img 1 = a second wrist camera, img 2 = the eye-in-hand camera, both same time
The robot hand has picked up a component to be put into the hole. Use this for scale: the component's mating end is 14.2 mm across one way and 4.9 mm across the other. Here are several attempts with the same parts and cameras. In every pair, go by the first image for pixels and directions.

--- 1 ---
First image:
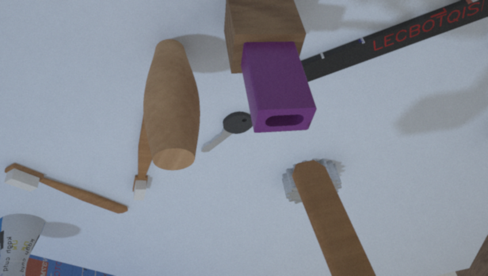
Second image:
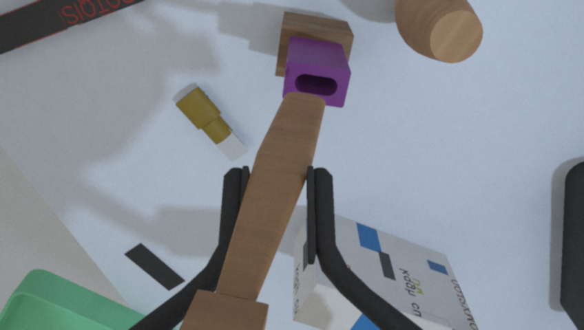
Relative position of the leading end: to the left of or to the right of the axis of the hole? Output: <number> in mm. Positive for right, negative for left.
3.5

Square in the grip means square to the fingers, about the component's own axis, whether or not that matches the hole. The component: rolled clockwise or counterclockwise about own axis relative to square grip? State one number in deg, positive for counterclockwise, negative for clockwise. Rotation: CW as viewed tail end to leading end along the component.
-7

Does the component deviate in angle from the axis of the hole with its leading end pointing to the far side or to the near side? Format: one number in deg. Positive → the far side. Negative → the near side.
-3
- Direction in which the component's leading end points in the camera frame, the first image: [-0.27, -0.80, 0.54]

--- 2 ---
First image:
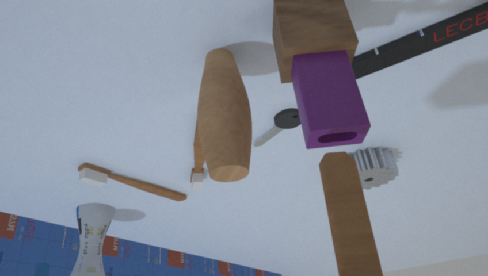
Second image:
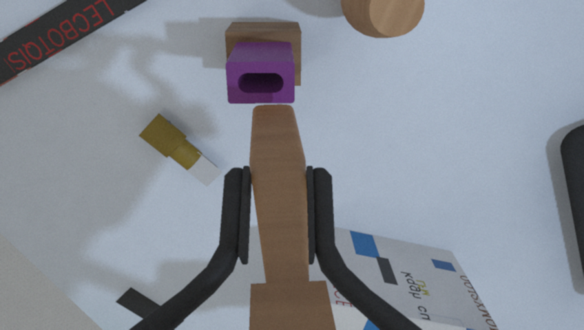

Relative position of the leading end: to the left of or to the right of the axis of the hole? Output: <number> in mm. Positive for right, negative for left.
-2.4

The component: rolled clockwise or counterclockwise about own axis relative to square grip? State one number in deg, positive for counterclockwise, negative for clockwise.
0

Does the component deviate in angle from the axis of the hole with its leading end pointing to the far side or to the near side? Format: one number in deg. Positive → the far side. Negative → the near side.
-1
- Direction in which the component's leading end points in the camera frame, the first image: [-0.06, -0.87, 0.49]

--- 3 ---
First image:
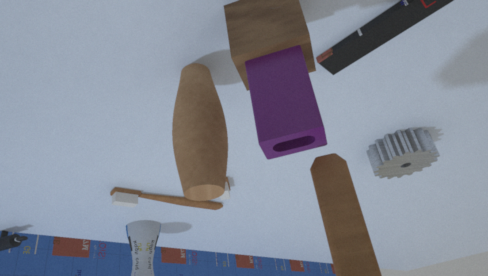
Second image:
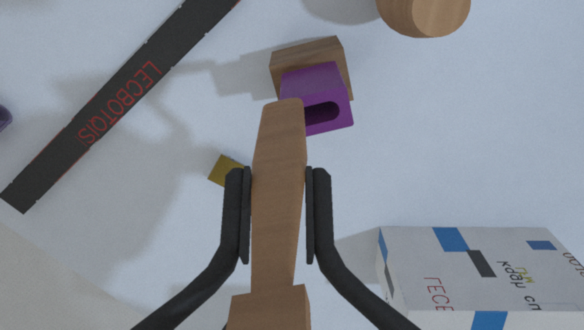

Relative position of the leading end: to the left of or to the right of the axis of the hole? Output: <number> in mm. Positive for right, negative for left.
10.6

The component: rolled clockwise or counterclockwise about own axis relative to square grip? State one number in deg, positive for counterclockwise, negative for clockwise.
12

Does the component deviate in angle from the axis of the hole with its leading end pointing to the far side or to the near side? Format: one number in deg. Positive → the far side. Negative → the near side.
0
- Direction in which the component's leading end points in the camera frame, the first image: [-0.13, -0.85, 0.51]
